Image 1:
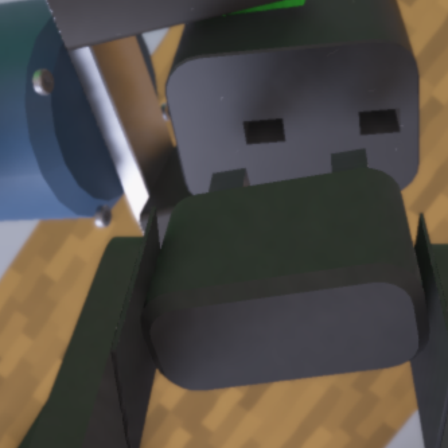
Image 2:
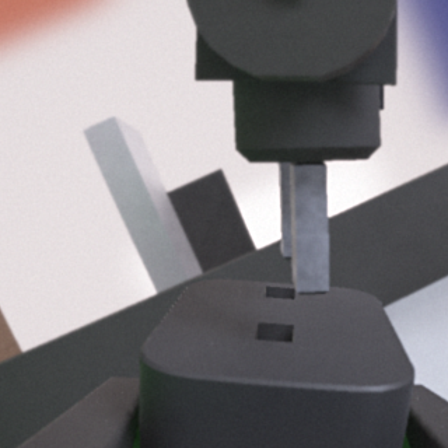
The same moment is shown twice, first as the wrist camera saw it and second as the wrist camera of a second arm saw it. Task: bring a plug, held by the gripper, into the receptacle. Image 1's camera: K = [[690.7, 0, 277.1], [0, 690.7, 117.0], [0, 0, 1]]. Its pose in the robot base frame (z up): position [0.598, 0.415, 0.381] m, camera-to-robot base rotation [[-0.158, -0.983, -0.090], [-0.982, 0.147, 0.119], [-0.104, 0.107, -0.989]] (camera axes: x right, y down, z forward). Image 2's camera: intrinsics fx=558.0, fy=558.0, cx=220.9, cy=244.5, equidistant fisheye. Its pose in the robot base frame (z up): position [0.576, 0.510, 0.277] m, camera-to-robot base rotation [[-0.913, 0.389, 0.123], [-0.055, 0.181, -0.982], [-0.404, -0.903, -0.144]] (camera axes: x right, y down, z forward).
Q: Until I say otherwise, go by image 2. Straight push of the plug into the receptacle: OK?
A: No. Swing the plug's rear end 5 deg right, pivoting on its leading end. Roll it 6 deg clockwise, as seen from its rear end. Shift the plug 3.2 mm left and 6.3 mm farther from the camera. Then push it straight in.
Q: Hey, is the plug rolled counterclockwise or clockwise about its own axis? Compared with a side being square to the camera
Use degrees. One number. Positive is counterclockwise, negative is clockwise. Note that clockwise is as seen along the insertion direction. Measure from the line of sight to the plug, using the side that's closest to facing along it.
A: +6
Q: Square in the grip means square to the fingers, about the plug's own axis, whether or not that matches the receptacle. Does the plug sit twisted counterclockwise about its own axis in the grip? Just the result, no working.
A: Yes
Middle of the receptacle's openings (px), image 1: (321, 126)
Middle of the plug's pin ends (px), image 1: (290, 168)
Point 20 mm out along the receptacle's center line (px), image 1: (325, 192)
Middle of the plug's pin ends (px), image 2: (301, 270)
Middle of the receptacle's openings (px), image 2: (277, 310)
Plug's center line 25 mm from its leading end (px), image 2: (296, 100)
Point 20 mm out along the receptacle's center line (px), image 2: (285, 187)
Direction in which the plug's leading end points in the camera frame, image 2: [0.04, 0.98, 0.17]
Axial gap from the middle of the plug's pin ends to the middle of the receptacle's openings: 8.3 mm
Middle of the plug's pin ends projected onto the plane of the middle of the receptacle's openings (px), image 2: (296, 323)
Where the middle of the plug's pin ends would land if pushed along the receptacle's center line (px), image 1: (290, 142)
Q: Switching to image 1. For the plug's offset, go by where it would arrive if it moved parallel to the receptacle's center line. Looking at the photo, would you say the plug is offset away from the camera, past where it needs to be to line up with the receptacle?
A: Yes
